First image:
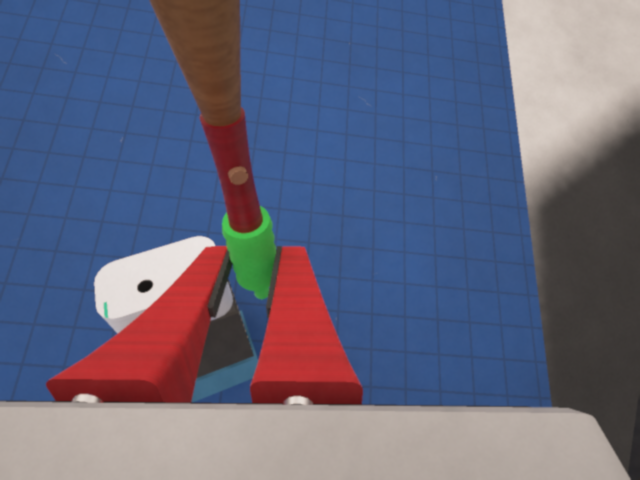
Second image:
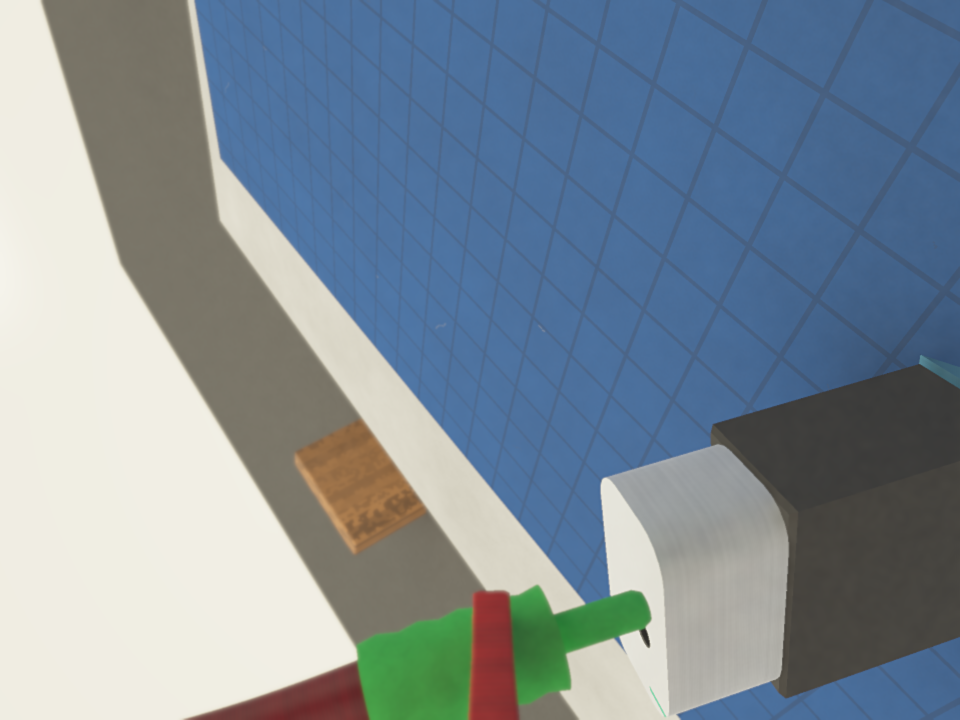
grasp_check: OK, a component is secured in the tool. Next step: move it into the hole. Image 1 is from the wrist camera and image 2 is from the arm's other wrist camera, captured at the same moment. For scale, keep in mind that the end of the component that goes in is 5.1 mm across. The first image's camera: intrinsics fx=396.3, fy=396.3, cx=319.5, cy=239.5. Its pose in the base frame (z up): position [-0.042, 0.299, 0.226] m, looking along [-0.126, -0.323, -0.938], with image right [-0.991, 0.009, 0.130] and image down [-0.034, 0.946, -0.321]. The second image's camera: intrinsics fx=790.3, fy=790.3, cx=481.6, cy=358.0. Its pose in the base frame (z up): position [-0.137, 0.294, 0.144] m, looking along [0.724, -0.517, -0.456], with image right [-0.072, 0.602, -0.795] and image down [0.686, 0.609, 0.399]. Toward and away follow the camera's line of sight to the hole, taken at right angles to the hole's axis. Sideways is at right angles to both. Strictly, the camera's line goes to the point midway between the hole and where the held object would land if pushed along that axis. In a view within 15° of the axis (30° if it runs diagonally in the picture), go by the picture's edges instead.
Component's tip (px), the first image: [262, 294]
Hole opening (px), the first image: [145, 286]
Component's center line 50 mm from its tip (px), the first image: [238, 185]
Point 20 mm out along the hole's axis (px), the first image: [123, 254]
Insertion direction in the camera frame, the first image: [0.01, 0.63, 0.78]
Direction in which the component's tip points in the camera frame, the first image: [0.00, 0.63, 0.78]
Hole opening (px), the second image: [643, 632]
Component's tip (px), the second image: [645, 606]
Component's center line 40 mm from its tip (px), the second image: [348, 702]
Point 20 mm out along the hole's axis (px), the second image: [542, 665]
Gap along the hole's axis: 10.4 mm
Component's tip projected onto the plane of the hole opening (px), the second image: [716, 583]
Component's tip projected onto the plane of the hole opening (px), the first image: [266, 309]

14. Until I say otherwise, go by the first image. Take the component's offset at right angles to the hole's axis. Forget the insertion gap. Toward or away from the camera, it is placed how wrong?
Too much toward the camera

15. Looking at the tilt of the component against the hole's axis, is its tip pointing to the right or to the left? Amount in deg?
0 deg

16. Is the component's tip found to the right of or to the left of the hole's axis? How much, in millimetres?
Right, 34.9 mm

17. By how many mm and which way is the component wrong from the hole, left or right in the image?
34.9 mm right
